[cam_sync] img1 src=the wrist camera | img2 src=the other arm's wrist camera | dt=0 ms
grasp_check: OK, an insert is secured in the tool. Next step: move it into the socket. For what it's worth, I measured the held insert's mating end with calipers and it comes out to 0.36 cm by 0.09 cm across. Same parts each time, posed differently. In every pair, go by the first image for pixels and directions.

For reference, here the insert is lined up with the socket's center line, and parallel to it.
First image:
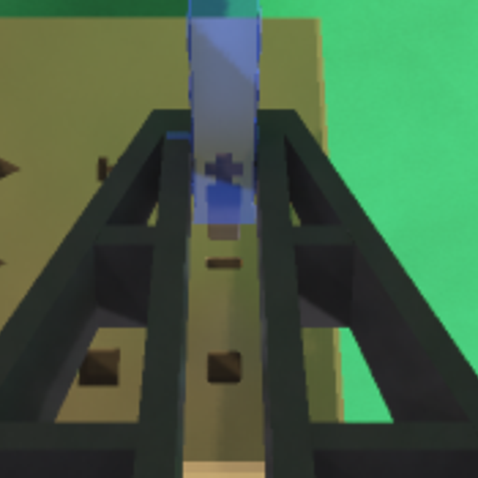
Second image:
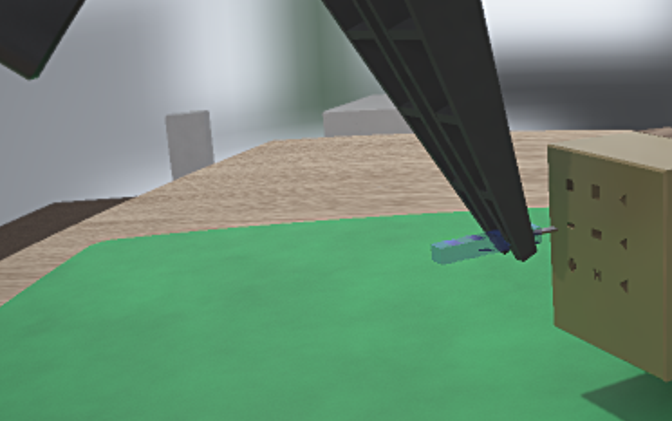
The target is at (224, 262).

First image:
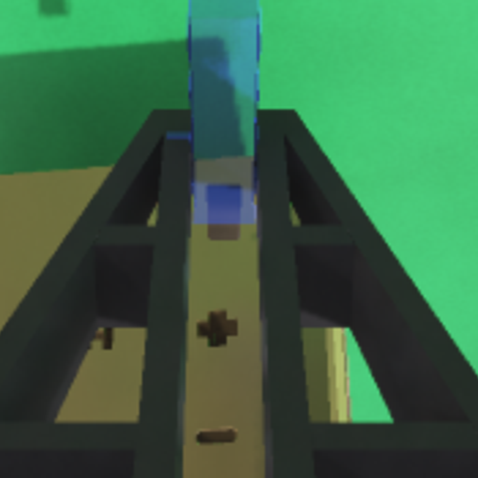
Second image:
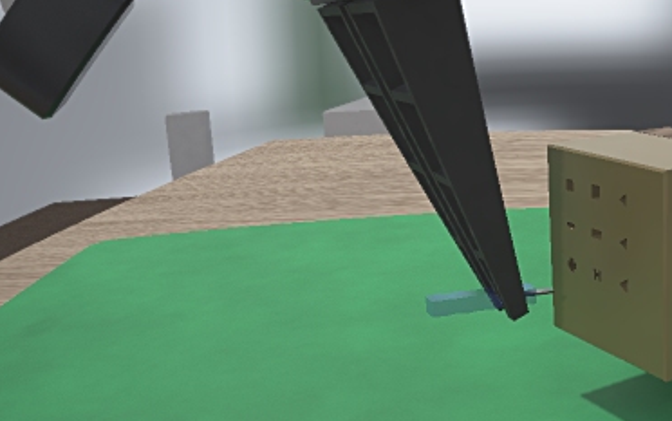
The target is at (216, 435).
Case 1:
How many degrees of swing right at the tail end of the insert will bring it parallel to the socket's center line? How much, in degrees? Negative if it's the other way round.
-6
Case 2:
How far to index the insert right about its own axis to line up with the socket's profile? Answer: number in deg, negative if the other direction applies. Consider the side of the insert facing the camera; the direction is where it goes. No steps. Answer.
0
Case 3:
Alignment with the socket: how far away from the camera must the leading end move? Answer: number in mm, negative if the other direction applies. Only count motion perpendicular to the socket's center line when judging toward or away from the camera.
-19.1
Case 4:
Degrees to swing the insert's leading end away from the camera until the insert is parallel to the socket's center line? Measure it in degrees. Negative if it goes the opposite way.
-6
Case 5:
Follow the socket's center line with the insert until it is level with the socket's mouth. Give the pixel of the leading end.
(231, 271)
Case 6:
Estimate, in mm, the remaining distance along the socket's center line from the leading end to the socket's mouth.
6.8 mm

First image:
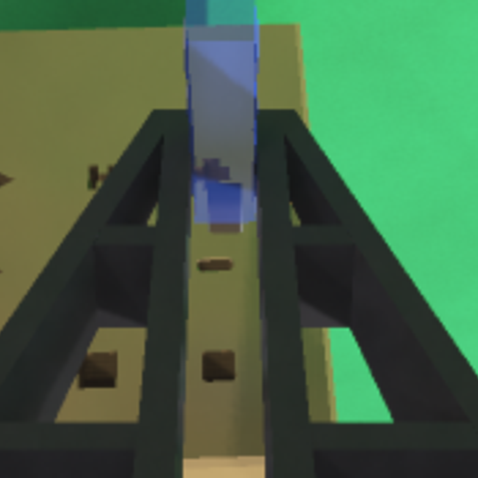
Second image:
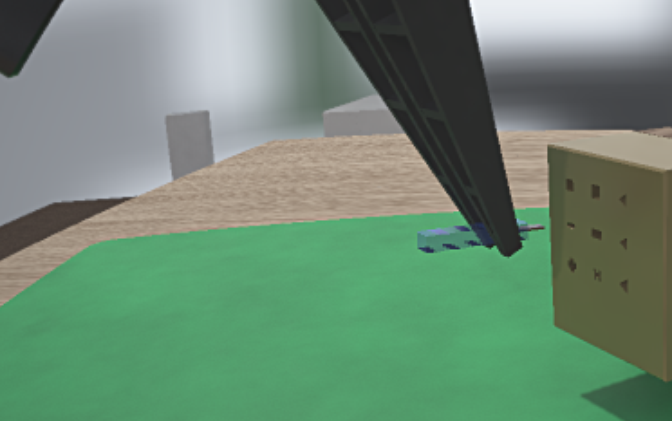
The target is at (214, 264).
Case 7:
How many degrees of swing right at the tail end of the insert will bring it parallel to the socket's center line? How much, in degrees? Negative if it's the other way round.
1
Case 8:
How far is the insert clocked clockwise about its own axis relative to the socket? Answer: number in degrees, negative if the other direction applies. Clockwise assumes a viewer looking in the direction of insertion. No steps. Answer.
2
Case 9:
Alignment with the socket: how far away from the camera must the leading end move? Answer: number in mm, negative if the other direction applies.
1.1
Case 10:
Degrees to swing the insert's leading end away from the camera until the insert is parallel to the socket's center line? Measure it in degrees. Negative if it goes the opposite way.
-4
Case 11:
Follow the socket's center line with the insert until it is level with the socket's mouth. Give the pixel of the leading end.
(225, 273)
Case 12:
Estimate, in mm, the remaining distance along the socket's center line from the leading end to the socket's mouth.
9.7 mm

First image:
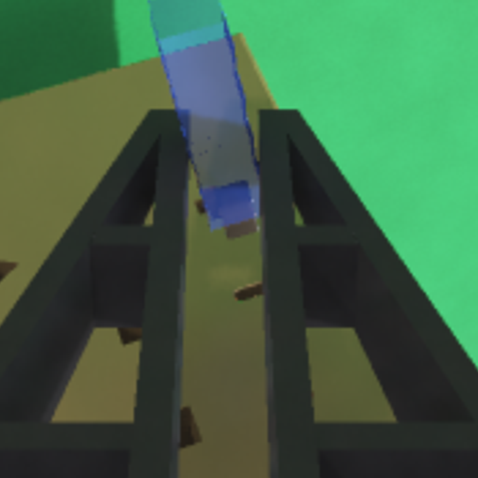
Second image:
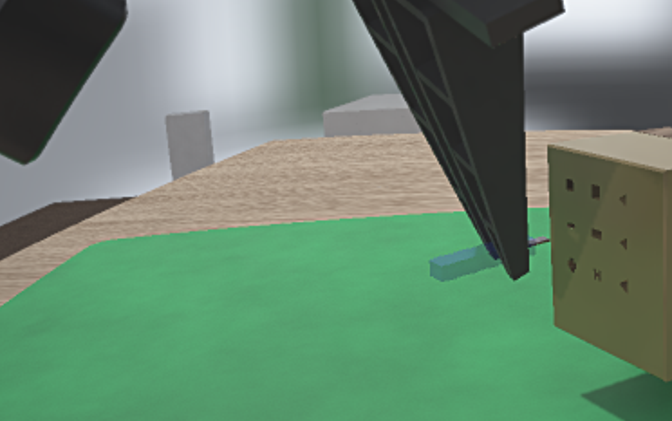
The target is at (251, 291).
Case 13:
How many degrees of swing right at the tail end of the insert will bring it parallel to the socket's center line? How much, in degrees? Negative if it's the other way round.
7
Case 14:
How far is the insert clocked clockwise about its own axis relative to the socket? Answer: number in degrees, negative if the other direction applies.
6
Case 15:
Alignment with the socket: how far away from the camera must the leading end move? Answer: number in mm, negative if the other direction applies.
-2.1
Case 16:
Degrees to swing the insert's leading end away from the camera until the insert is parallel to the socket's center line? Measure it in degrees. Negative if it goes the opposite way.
-3
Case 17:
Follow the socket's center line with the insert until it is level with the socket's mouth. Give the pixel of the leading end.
(241, 274)
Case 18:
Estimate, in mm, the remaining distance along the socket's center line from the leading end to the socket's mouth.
9.4 mm

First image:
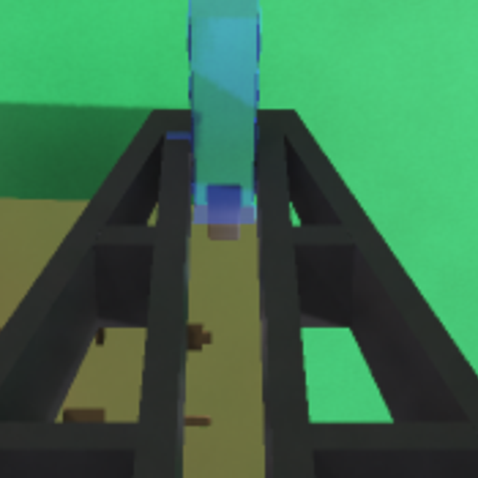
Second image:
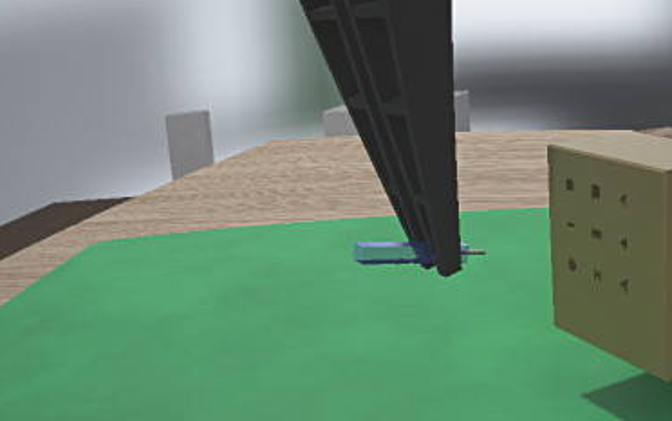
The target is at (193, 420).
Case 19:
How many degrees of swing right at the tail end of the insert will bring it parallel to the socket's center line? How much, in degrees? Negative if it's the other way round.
2
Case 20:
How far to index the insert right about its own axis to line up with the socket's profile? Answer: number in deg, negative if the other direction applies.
0
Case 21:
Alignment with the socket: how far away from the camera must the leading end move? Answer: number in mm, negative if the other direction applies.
-3.0
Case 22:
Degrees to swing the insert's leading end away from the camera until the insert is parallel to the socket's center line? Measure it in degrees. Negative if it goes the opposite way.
-12
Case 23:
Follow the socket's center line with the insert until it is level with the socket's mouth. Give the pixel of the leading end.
(210, 400)
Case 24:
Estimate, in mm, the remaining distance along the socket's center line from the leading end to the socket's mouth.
29.8 mm
